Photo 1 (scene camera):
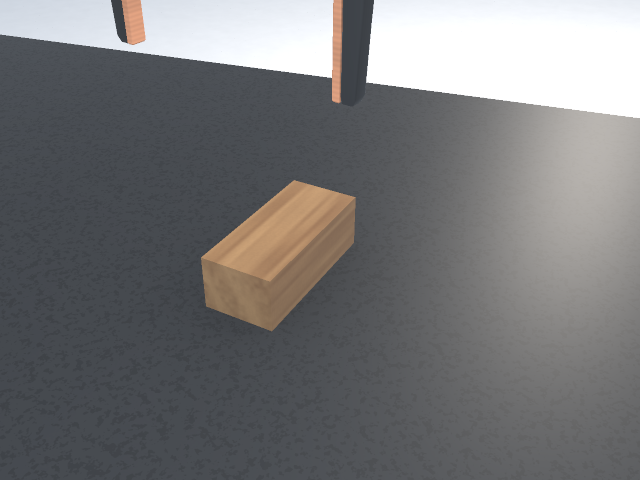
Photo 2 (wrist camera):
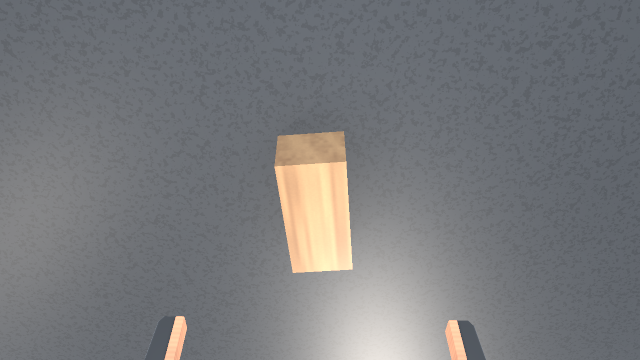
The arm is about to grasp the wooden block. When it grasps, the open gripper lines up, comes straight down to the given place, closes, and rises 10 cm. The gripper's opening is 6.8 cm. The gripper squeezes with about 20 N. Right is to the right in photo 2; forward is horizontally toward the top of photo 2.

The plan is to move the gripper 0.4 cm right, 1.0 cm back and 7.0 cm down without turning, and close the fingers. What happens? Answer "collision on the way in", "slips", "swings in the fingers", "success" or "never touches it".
success

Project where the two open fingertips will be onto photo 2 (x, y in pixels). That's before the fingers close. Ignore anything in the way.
(237, 181) and (414, 185)

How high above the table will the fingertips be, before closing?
0.9 cm

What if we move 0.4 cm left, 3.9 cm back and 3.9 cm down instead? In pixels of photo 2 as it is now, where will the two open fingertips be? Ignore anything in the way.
(213, 295) and (396, 298)

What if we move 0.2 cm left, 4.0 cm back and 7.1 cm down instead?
(231, 235) and (392, 237)
